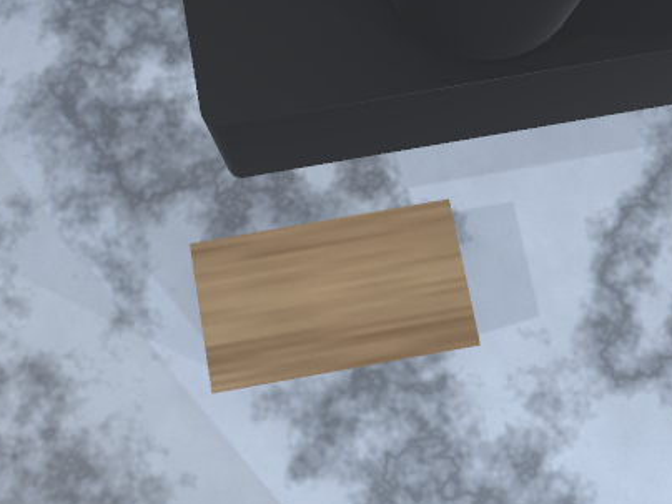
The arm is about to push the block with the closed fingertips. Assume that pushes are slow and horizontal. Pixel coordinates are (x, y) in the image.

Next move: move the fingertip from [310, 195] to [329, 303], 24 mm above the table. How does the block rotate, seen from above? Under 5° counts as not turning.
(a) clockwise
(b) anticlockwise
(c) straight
c
